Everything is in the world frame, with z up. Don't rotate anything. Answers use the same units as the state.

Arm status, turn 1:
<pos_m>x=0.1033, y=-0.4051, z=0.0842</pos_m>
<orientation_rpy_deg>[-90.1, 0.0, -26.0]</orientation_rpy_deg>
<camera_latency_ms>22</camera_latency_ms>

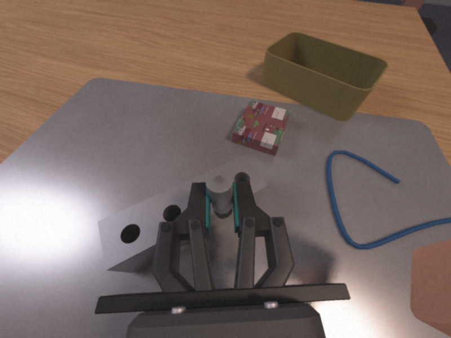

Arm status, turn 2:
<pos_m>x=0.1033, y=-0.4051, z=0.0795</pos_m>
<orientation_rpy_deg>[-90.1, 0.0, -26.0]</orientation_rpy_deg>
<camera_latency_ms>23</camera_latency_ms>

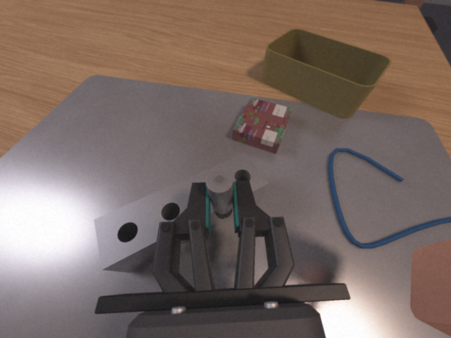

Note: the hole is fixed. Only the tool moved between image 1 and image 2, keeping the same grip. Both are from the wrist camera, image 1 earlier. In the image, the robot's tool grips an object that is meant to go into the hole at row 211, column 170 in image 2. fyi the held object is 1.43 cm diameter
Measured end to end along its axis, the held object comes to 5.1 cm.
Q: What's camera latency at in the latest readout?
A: 23 ms

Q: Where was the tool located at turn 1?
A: x=0.1033, y=-0.4051, z=0.0842

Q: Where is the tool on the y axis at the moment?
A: -0.4051 m
